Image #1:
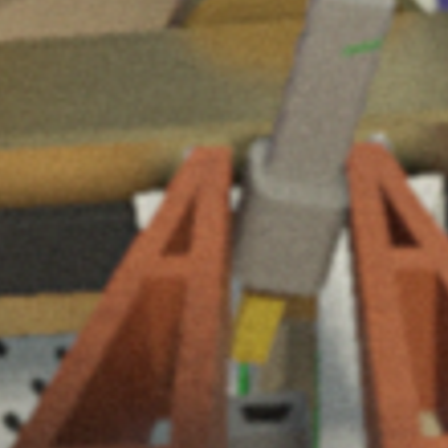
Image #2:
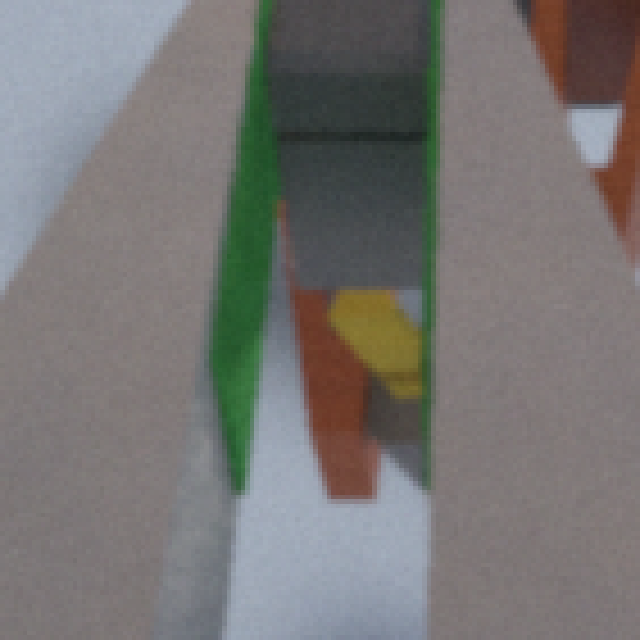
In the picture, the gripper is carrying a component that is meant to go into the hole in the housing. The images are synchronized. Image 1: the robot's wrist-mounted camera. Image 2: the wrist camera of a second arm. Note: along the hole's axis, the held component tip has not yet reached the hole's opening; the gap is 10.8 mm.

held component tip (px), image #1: (247, 355)
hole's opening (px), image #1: (266, 413)
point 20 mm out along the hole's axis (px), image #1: (251, 275)
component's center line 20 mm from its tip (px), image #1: (286, 226)
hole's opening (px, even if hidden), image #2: (367, 249)
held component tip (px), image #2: (361, 303)
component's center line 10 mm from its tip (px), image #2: (405, 356)
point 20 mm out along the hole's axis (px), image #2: (378, 395)
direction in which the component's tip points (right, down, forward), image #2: [-0.33, -0.56, -0.76]
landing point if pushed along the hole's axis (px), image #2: (353, 220)
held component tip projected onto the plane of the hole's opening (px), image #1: (256, 429)
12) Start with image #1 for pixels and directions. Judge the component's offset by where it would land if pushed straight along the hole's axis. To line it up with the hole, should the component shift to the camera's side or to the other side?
the other side
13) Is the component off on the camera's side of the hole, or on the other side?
the camera's side
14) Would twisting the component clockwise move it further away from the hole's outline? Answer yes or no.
No
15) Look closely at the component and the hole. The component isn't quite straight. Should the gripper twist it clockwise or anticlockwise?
clockwise
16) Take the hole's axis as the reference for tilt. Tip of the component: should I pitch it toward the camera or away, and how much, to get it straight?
Toward, 9°
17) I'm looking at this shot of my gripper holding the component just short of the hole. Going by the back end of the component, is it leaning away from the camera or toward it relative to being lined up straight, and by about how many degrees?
Toward the camera, 9°
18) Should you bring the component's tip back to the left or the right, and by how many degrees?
The right, 18°
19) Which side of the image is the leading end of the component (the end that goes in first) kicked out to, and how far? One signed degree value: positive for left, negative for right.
18°
